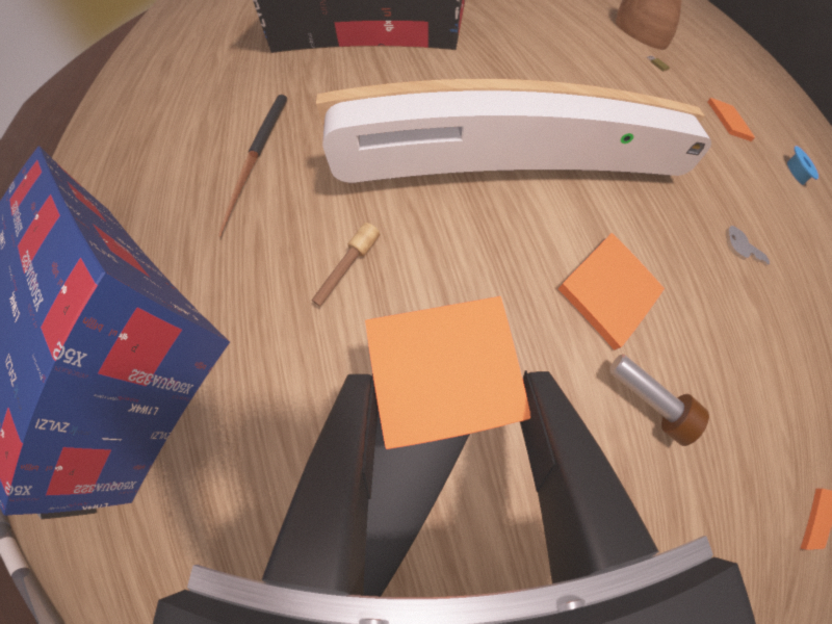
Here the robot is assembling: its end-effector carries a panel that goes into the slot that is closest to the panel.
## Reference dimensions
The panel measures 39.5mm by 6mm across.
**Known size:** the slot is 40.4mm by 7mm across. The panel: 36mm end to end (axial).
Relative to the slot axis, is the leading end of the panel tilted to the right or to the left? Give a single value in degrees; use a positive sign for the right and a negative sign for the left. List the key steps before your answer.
Leading end at (433, 310)
30 mm back along its center line: (455, 414)
If it were straight, that would be at (446, 415)
The difference has a component of 9.0 px to the right
At about 3.7 px/mm, that's 9.0 / 3.7 = 2.4 mm
Its back end leans asin(2.4 / 30) = 5° that way, so its leading end points to the left
Final answer: -5
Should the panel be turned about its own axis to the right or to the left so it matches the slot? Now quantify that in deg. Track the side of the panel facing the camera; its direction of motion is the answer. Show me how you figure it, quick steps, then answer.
Across its leading end, its midline runs from (366, 322) to (498, 299)
Matched to the slot, that would run from (366, 323) to (498, 298)
So it's rolled about 1° to the right
Final answer: left, 1 degree
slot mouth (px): (410, 137)
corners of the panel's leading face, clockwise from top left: (364, 319), (500, 295), (496, 302), (367, 325)
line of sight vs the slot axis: 43 degrees
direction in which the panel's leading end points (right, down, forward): [-0.18, -0.93, 0.33]
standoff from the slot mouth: 70.9 mm
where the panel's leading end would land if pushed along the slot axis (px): (410, 137)
